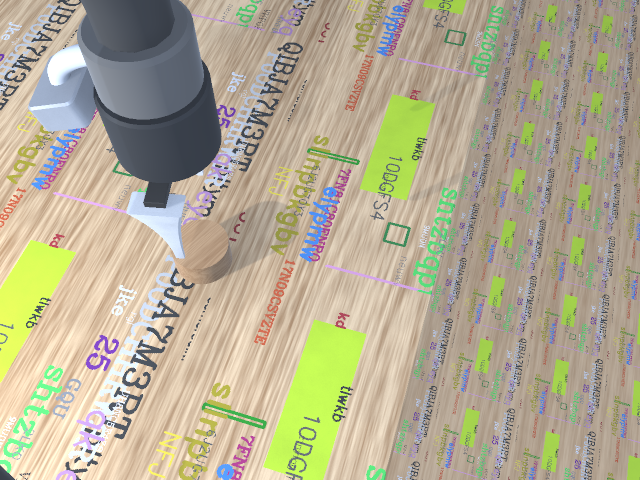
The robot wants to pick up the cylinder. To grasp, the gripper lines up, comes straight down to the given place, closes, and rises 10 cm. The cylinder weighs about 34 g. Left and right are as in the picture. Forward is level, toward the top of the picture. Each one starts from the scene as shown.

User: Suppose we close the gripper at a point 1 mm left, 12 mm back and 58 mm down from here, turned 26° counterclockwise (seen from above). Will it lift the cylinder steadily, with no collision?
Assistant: Yes.

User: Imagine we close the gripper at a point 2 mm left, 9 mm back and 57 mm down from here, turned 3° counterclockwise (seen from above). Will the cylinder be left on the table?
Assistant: No
